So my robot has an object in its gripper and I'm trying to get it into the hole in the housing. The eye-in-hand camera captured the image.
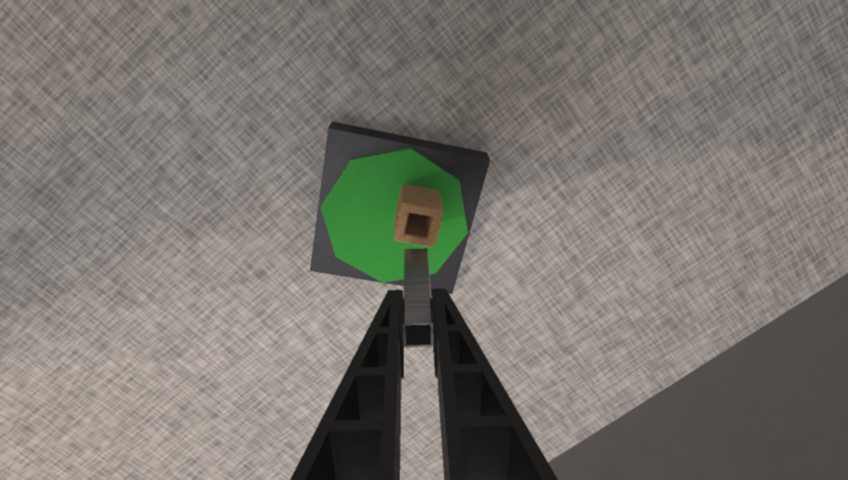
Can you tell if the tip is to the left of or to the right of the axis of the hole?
left
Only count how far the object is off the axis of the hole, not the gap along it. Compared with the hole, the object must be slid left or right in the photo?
Right
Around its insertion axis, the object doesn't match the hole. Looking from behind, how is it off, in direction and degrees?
Counter-clockwise by 13°
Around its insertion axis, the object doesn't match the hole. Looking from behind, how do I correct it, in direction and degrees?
Clockwise by 13°
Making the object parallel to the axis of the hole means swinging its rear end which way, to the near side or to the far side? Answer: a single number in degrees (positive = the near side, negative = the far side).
0
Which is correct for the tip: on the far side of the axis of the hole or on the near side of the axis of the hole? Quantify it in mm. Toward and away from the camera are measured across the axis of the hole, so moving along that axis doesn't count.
10 mm to the far side
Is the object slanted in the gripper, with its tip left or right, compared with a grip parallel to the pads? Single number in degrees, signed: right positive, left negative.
0
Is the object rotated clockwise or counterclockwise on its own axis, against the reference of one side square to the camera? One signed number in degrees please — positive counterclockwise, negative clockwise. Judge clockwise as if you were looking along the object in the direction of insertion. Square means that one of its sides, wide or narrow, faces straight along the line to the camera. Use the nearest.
0
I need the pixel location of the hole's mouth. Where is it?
(418, 225)
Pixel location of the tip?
(416, 258)
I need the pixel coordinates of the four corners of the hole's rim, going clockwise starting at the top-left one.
(409, 212), (432, 217), (427, 238), (404, 234)
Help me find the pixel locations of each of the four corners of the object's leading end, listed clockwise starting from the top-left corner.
(403, 248), (427, 248), (428, 268), (404, 269)
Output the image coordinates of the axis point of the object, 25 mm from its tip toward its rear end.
(417, 291)
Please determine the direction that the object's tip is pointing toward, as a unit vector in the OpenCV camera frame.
[-0.03, -0.46, 0.89]
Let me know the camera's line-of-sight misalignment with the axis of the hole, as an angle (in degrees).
26
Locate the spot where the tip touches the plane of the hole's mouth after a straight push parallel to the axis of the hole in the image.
(415, 245)
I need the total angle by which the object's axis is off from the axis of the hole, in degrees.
0
